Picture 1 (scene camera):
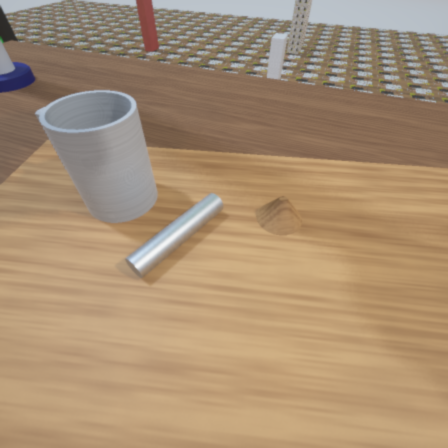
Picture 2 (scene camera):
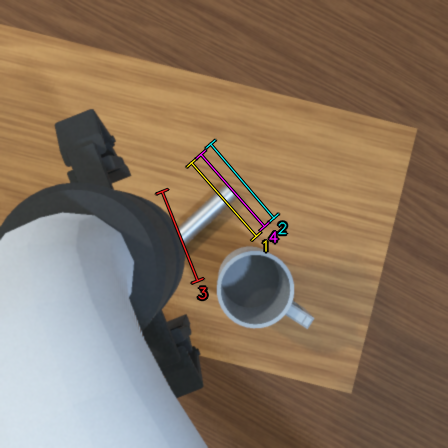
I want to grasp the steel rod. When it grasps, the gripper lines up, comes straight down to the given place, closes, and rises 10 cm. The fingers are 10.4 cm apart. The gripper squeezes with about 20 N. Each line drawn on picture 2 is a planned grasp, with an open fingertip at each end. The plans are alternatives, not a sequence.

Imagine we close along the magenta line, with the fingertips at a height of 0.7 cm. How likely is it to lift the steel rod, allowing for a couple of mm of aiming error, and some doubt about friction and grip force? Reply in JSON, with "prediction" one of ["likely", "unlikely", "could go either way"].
{"prediction": "likely"}

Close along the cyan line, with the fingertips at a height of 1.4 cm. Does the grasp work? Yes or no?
No

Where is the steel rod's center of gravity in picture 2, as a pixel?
(197, 221)

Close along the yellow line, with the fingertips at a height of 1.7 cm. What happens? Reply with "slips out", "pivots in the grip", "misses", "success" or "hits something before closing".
hits something before closing
